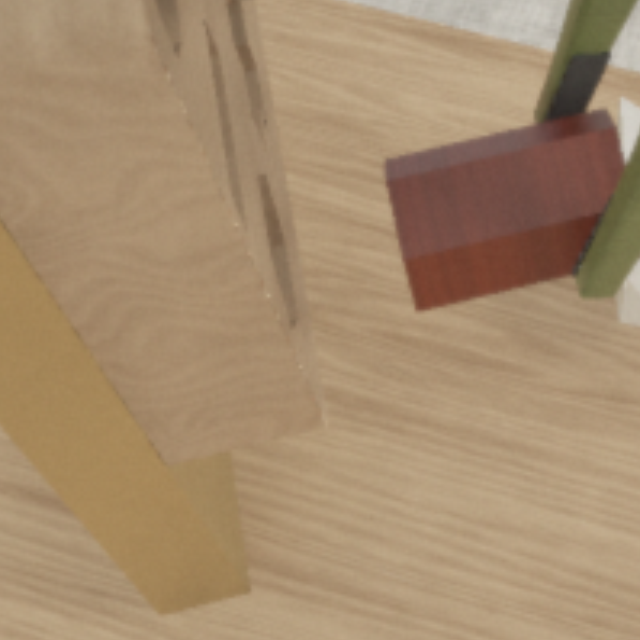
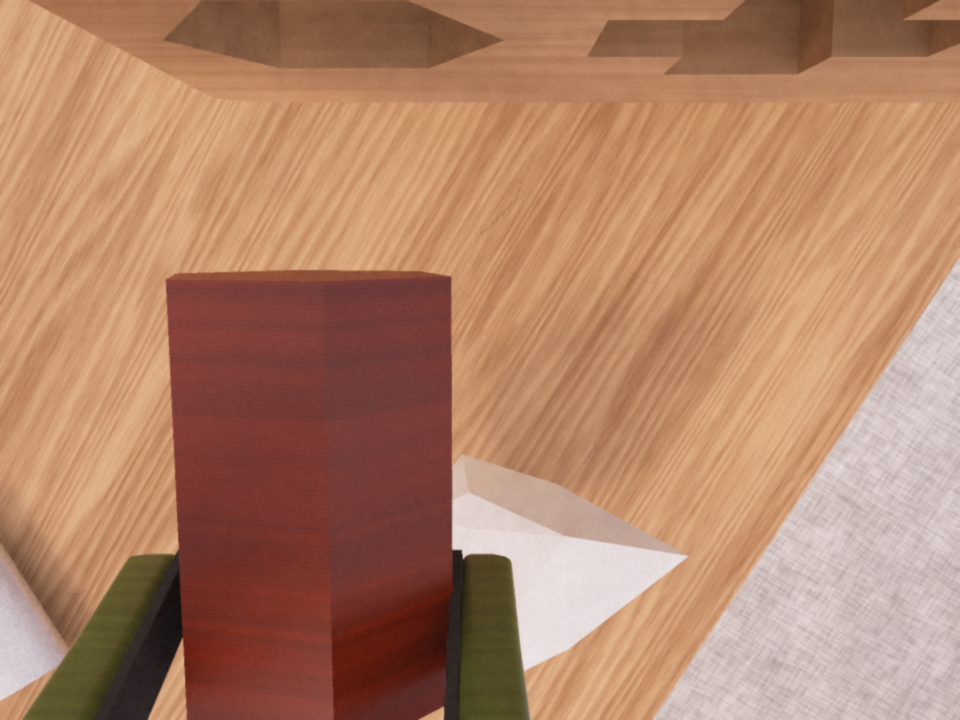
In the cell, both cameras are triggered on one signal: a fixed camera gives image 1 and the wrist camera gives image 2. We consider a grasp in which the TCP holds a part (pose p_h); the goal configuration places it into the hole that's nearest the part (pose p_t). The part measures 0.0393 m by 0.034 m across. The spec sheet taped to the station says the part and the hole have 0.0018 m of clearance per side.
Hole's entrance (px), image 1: (278, 249)
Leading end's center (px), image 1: (399, 235)
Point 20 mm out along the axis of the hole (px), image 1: (358, 230)
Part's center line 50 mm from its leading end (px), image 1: (596, 188)
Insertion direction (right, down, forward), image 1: [-0.97, 0.22, -0.10]
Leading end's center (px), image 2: (307, 274)
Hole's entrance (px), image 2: (333, 40)
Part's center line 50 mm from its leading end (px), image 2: (317, 635)
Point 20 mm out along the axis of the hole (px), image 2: (337, 200)
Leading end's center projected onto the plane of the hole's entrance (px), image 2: (301, 39)
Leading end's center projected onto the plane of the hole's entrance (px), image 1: (280, 263)
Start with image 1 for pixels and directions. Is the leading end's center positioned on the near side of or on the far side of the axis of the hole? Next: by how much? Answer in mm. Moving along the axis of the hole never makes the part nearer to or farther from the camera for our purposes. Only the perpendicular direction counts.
Near side, 2.0 mm
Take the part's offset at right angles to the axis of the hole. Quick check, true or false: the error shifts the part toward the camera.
True
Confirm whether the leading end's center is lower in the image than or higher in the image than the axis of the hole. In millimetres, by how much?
Lower, 3.5 mm
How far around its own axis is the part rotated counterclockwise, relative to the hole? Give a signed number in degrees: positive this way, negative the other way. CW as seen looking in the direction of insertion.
14.2
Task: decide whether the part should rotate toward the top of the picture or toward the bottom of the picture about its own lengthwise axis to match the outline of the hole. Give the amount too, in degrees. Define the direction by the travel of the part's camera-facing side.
Up, 14.2°
